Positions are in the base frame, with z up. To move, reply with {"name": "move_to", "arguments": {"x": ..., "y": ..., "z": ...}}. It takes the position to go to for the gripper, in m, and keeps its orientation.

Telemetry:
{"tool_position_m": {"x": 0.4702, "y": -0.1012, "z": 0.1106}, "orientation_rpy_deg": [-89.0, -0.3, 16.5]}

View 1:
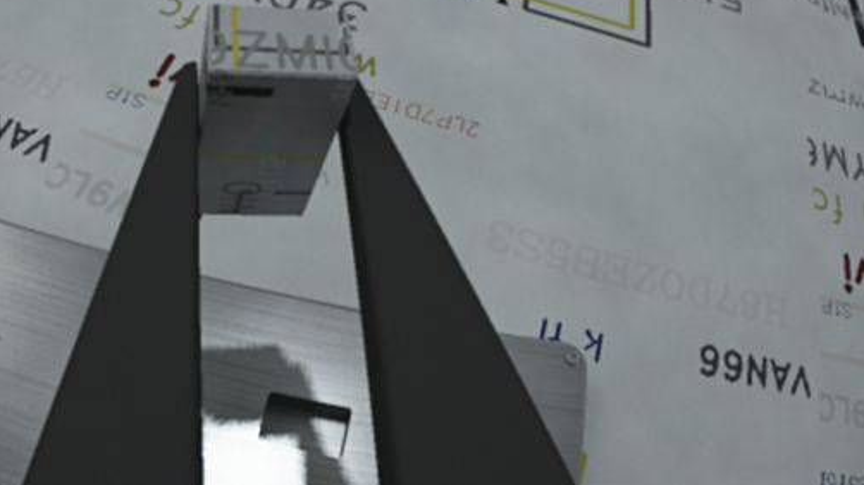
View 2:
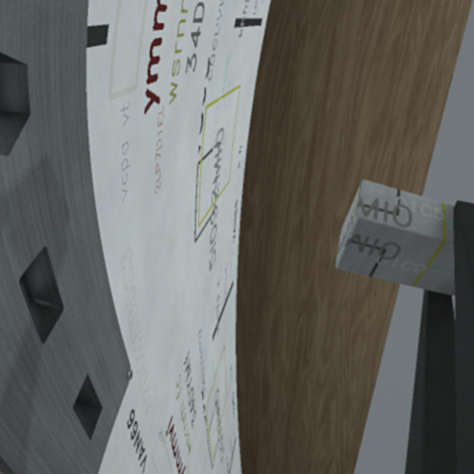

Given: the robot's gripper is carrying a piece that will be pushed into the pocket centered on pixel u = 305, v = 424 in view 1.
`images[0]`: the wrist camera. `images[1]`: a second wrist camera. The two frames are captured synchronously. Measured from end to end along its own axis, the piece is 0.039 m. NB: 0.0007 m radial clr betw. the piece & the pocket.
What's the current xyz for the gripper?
{"x": 0.4702, "y": -0.1012, "z": 0.1106}
